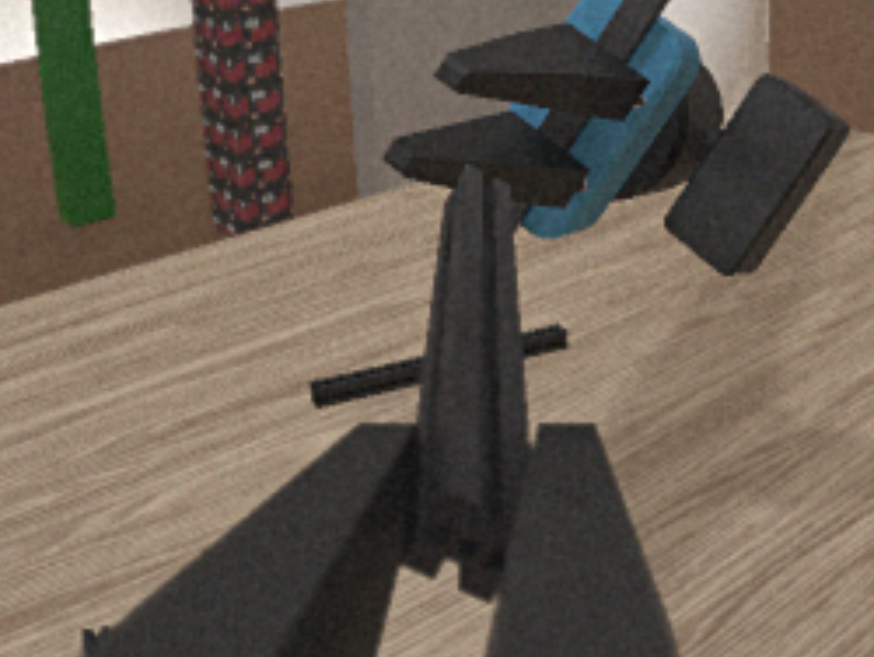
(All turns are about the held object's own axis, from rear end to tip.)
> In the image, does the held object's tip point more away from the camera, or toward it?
Away
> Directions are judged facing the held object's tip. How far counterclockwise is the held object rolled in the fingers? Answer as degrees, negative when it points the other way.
30
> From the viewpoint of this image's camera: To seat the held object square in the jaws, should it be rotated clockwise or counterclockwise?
Counterclockwise
